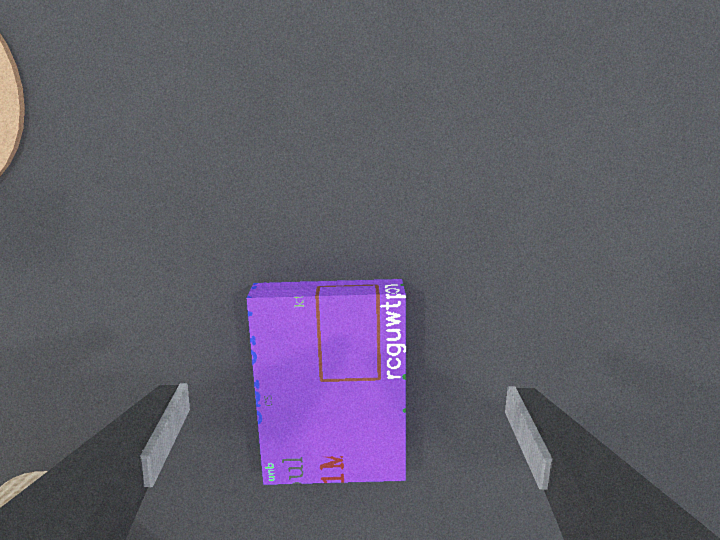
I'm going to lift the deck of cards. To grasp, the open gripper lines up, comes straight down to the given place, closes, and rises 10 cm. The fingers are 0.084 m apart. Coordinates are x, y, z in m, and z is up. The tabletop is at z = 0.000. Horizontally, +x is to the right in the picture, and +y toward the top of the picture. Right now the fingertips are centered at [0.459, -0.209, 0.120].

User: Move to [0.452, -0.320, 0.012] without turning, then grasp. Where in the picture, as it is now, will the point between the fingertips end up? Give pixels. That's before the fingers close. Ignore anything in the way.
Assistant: [336, 481]

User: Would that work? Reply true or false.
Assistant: false

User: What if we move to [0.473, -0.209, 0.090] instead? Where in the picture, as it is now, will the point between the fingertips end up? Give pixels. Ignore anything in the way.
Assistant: [392, 348]

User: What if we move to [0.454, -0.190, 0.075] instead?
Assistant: [331, 276]

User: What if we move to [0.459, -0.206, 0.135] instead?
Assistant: [347, 422]
